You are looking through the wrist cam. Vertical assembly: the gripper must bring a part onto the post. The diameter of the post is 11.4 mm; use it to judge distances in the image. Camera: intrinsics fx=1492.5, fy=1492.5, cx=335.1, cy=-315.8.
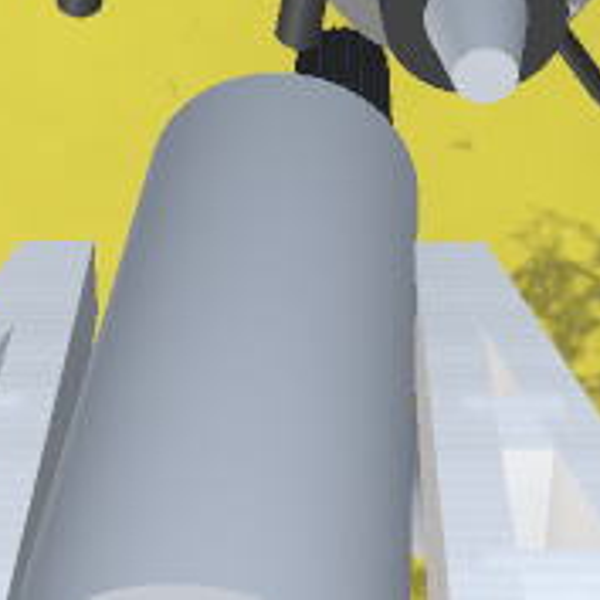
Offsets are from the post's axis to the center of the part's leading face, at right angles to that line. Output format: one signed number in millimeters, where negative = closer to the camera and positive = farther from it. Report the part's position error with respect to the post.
5.7

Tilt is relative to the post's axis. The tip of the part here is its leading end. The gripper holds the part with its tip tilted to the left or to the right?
The tip is tilted to the right.

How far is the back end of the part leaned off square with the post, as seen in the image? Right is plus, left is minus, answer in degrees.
-4°

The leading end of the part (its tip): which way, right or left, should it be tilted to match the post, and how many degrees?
Left, 4°

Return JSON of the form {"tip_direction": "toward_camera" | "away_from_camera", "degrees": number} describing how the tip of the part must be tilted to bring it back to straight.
{"tip_direction": "toward_camera", "degrees": 4}

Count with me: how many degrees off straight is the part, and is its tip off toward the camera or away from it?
4 degrees, away from the camera.

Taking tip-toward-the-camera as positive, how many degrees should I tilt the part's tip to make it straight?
4 degrees

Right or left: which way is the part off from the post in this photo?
It's off to the left.

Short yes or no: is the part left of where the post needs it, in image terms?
Yes
